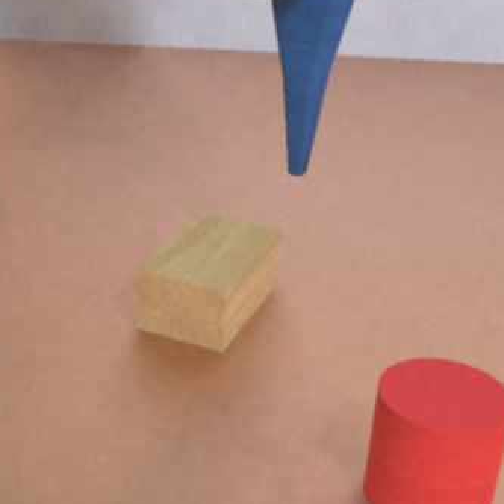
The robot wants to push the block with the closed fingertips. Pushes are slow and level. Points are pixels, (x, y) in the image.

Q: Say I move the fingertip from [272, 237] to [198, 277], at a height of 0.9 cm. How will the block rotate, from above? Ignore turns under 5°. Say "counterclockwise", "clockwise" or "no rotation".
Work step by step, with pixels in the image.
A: In the image, it goes mostly left.
The center of mass is at [210, 277]. Projected to the push's height, it's at [210, 290].
The push's line passes above the center of mass.
Pushing left, above the center of mass, turns it counterclockwise.
Answer: counterclockwise
